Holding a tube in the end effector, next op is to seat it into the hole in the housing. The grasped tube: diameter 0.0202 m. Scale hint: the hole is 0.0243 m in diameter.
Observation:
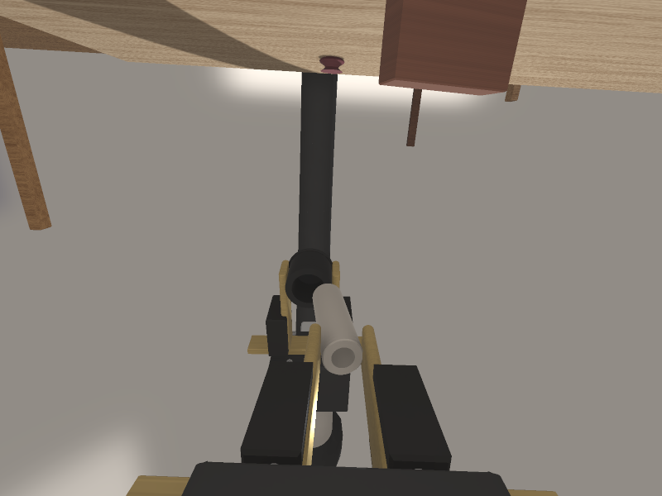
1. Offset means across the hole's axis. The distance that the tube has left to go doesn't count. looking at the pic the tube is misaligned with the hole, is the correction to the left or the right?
to the left
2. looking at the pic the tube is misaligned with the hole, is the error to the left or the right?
to the right
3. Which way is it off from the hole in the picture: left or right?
Right
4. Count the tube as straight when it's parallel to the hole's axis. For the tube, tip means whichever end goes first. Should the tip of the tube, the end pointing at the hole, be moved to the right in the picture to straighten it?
Yes
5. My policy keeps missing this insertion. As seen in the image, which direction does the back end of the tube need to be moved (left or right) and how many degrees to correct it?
Left, 6 degrees
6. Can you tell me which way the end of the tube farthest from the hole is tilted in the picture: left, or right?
Right
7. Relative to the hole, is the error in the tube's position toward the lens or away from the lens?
Toward the lens
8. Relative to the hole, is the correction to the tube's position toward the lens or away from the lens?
Away from the lens
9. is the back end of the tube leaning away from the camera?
no
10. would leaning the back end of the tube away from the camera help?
yes
